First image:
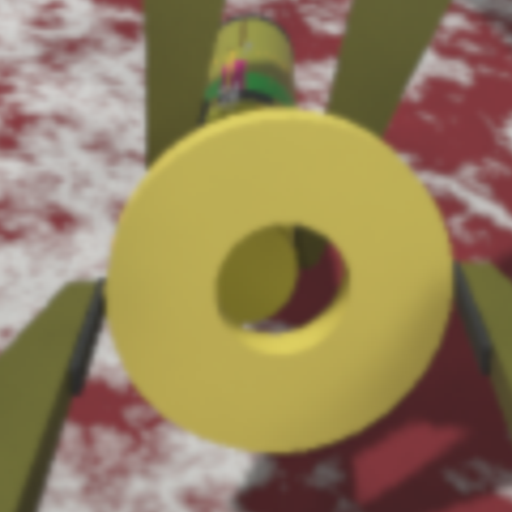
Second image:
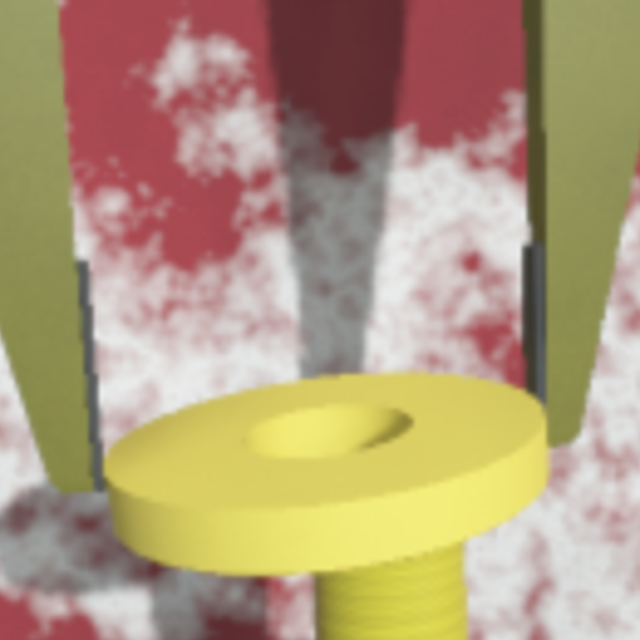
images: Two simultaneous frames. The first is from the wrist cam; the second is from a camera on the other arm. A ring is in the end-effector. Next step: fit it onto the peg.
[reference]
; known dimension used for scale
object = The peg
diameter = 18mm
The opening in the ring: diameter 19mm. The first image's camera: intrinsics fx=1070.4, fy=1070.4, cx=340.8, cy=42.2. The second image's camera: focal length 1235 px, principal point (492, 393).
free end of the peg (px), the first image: (236, 271)
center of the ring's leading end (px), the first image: (278, 272)
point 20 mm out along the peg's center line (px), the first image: (231, 339)
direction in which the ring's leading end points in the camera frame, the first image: [-0.16, -0.14, 0.98]
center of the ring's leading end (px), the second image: (334, 487)
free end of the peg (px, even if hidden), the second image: (386, 515)
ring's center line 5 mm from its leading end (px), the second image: (329, 445)
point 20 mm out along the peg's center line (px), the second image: (380, 344)
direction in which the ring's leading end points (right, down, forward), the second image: [0.08, 0.96, 0.27]
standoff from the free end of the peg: 4.3 mm
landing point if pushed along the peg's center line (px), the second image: (336, 524)
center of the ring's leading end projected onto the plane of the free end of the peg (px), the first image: (278, 259)
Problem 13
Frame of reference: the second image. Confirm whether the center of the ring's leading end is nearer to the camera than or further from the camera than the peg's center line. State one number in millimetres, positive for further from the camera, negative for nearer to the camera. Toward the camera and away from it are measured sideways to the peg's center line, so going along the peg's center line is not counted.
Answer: -3.1
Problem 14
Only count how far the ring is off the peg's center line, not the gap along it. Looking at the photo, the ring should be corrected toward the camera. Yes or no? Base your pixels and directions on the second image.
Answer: No
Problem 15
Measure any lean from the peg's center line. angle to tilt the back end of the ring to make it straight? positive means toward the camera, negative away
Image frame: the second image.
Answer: -7°
